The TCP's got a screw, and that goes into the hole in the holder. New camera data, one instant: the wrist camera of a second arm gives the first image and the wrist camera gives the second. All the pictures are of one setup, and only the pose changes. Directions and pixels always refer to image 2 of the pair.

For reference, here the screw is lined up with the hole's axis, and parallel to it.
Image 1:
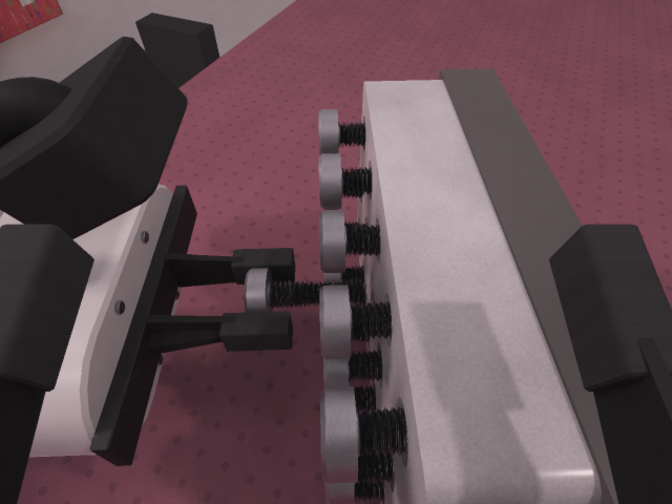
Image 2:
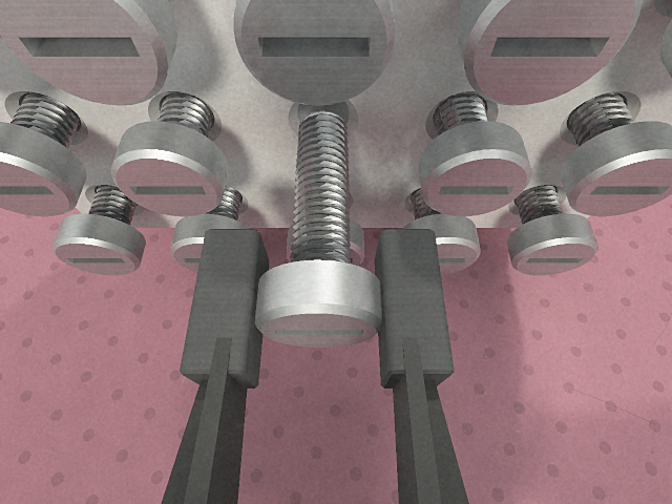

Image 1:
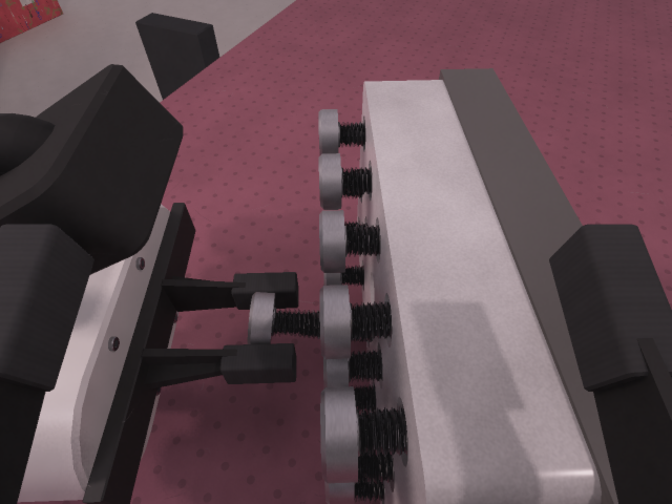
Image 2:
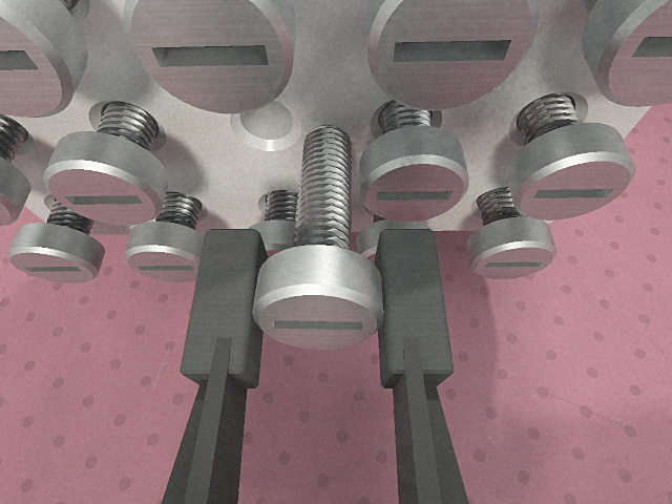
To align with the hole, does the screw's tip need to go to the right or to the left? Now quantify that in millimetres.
15 mm left
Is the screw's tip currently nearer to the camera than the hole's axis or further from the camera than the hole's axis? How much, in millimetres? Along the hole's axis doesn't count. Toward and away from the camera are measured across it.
3 mm further
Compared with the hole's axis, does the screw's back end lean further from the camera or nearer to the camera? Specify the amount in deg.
8.6° nearer

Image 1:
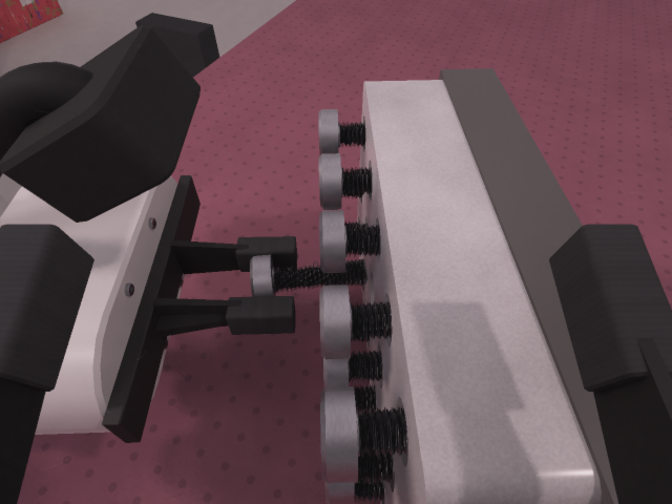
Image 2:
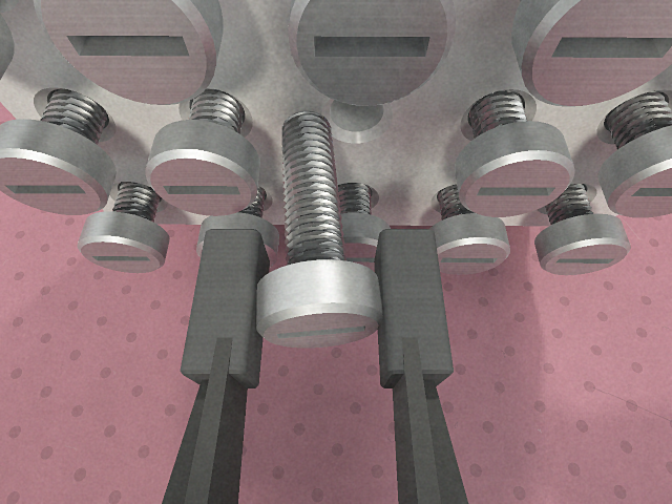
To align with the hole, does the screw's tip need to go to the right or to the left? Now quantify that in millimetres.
12 mm right
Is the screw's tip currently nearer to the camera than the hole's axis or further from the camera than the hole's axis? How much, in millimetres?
2 mm further
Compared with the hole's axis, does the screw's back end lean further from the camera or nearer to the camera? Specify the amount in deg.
1.0° nearer

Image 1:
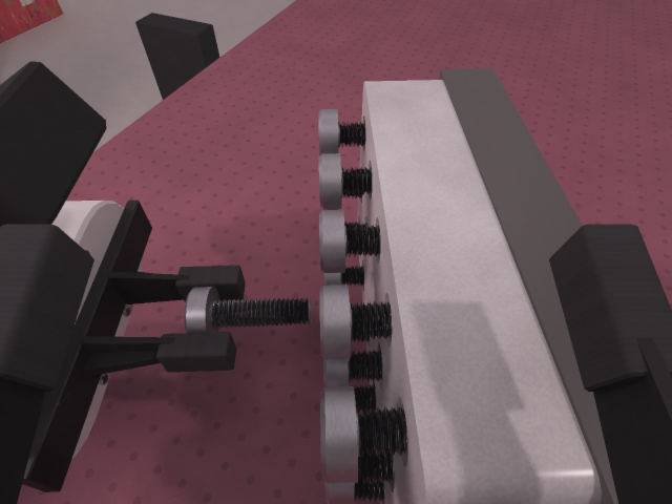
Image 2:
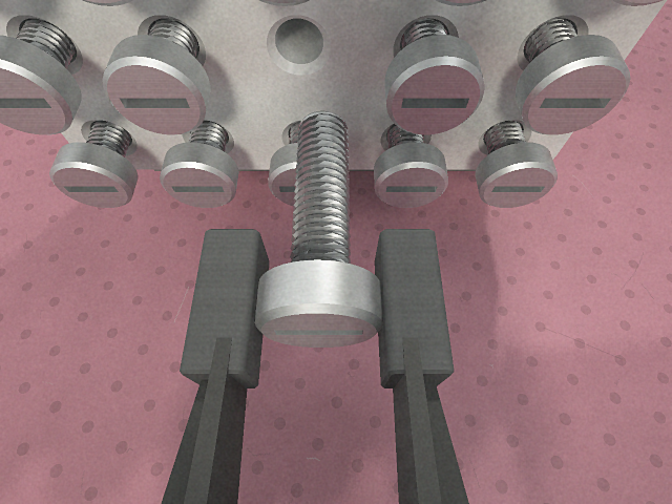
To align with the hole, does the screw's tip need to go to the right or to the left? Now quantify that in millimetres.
7 mm left
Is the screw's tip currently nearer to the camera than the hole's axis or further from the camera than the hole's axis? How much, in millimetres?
2 mm further
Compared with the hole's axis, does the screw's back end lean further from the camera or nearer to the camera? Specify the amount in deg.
0.0°

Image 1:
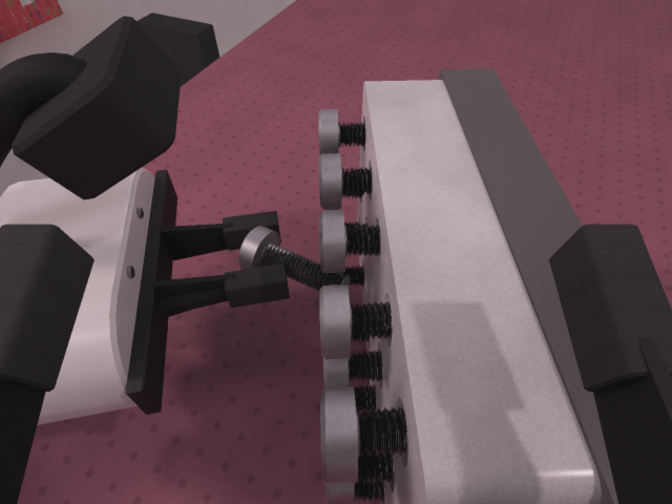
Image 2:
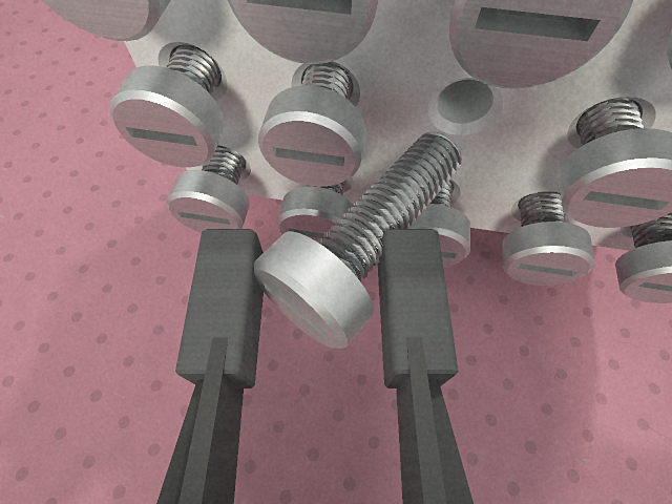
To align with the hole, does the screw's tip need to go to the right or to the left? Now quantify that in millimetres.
5 mm right
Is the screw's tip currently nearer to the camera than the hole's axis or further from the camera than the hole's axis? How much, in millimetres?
2 mm further
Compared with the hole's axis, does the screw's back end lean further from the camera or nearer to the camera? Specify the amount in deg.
8.5° nearer
